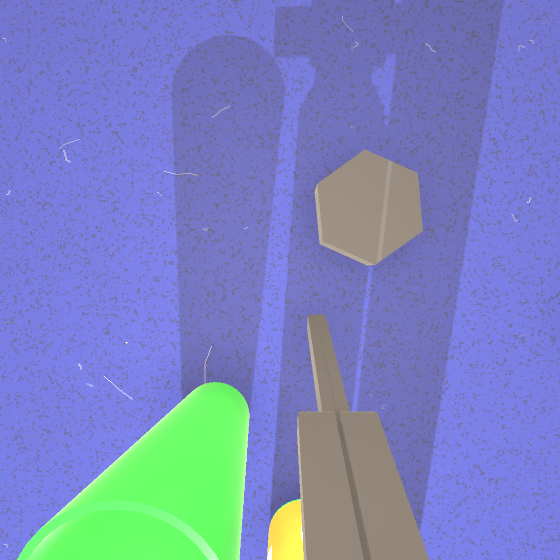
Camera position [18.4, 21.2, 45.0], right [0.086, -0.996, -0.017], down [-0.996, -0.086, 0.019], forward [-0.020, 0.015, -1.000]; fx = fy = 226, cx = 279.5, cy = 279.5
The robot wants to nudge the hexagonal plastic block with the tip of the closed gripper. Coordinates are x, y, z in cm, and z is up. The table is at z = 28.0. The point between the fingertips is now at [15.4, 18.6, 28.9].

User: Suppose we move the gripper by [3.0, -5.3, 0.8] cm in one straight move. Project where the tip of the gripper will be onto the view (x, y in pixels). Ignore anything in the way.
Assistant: [401, 286]

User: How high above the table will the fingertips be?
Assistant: 1.7 cm

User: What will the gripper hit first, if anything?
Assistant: Nothing

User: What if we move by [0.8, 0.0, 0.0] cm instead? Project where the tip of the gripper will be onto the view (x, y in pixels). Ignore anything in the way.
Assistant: [316, 310]

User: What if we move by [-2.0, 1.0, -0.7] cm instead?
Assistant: [298, 344]

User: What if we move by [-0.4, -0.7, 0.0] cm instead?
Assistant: [324, 328]
